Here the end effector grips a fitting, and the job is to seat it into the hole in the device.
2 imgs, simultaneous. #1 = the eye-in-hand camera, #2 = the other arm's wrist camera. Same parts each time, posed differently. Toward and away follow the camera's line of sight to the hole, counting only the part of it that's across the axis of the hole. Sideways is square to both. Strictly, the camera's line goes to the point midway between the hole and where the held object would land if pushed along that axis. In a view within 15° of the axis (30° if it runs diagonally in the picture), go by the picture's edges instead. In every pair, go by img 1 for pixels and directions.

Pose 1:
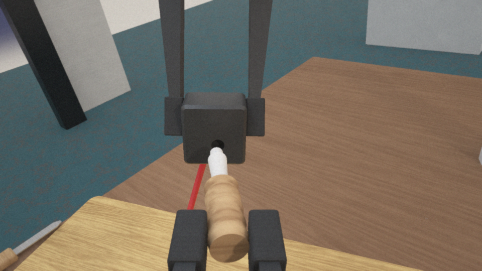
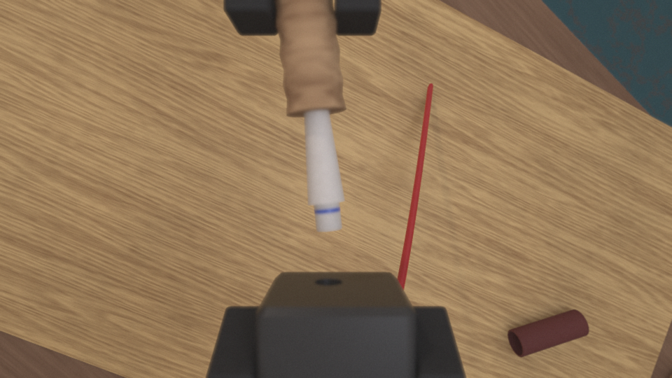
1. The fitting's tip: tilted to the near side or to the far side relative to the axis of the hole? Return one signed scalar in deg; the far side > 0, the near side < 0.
0
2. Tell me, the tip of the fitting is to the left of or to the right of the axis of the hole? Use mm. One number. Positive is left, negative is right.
0.5
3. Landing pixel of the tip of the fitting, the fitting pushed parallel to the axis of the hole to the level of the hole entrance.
(217, 138)

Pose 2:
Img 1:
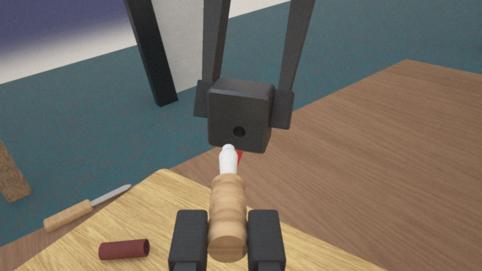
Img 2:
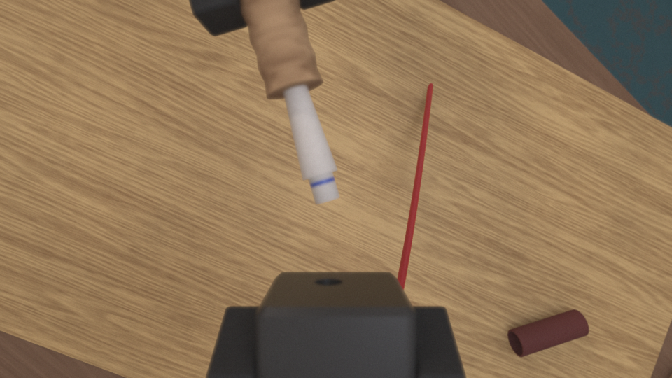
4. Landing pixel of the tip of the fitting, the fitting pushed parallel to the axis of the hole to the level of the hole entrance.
(239, 129)

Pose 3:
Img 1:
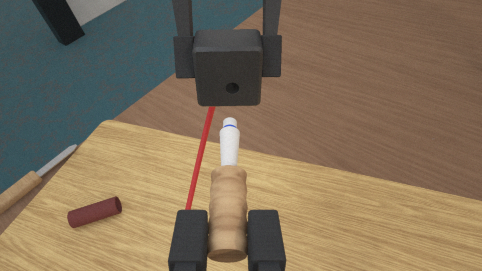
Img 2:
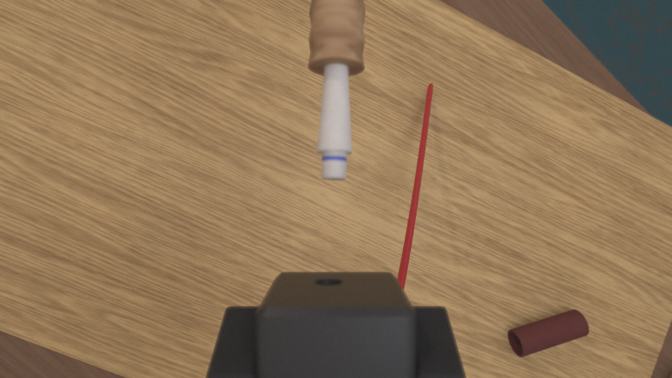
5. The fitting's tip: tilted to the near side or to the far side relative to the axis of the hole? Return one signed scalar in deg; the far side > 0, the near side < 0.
-7
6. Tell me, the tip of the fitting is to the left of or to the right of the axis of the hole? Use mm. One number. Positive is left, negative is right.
1.2
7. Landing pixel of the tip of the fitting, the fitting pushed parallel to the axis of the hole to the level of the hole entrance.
(229, 88)
